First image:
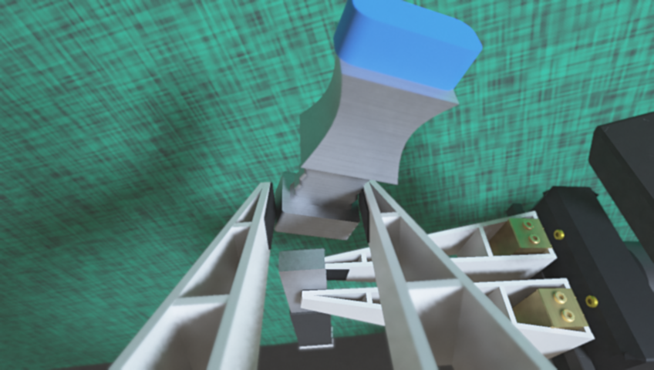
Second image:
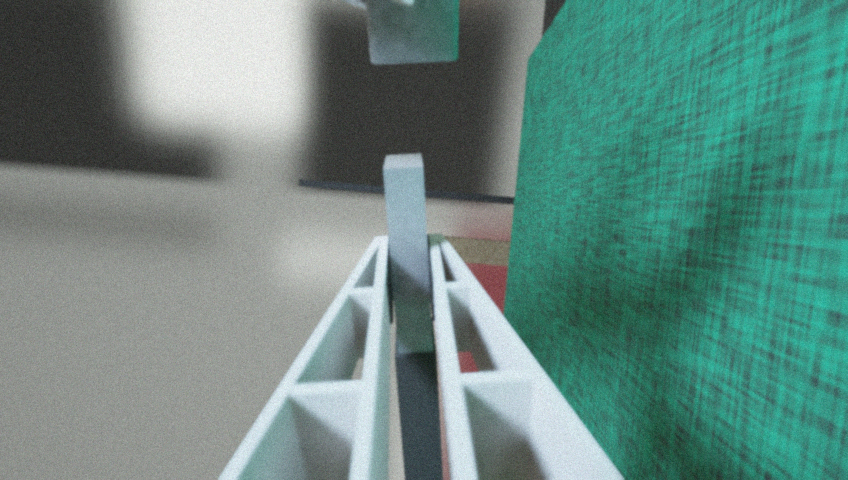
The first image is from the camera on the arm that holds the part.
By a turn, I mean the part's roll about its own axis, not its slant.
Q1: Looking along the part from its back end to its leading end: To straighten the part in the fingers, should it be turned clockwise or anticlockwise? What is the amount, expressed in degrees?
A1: 0 deg
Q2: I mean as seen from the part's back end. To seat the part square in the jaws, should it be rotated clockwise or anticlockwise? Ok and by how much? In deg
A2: 0 deg
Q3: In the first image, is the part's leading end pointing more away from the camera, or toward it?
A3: Away
